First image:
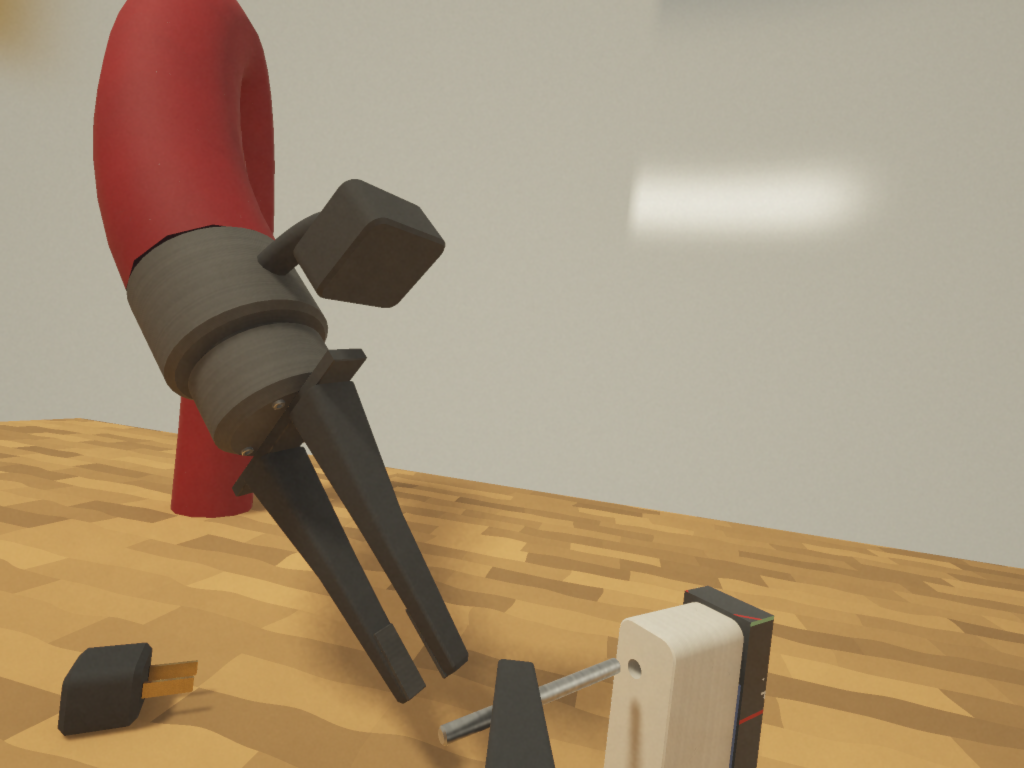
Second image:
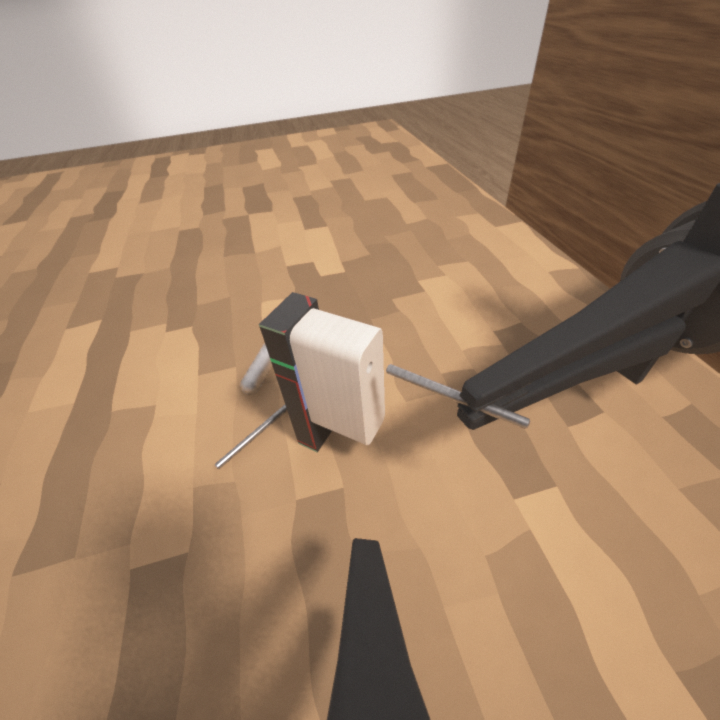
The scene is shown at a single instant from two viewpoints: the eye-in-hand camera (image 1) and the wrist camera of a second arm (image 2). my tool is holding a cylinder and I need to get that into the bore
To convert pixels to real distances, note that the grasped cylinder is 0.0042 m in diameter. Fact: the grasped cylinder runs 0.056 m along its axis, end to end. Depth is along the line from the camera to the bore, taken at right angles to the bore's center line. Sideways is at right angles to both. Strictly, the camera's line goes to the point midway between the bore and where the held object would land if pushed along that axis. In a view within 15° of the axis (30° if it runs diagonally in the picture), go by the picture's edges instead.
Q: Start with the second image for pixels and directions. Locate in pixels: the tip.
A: (387, 368)
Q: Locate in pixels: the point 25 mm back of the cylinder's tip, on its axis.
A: (446, 391)
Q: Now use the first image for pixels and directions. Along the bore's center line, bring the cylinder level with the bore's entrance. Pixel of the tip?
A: (636, 659)
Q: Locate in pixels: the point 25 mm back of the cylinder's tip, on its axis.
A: (548, 692)
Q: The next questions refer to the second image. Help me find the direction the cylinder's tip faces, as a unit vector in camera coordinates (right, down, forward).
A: [-0.88, -0.35, 0.31]
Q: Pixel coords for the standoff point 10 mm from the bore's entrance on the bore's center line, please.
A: (391, 375)
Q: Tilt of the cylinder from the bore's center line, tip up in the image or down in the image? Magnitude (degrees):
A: 3 deg up
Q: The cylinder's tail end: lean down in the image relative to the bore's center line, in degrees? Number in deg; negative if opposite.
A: +3
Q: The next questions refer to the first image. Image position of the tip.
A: (616, 665)
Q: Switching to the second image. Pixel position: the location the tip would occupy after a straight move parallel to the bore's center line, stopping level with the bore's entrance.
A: (369, 362)
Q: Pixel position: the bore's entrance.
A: (369, 367)
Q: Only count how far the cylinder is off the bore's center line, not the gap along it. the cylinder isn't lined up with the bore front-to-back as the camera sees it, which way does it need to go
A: back, away from the camera
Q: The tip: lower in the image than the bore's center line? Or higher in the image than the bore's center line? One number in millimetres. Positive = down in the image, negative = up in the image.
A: -2.1
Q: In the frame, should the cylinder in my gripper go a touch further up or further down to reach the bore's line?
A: down
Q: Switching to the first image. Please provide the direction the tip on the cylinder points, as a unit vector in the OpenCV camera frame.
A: [0.83, 0.01, 0.55]
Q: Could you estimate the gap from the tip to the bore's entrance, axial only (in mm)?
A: 8.2
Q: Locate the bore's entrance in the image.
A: (634, 668)
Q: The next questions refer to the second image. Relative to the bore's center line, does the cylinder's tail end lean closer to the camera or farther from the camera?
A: farther
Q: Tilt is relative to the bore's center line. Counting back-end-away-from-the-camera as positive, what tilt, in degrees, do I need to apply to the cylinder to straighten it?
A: -3 degrees
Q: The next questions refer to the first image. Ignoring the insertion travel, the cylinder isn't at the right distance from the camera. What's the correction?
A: Move it farther from the camera.
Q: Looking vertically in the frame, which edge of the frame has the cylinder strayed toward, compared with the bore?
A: The top edge
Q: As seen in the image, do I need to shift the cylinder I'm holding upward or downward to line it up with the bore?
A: downward
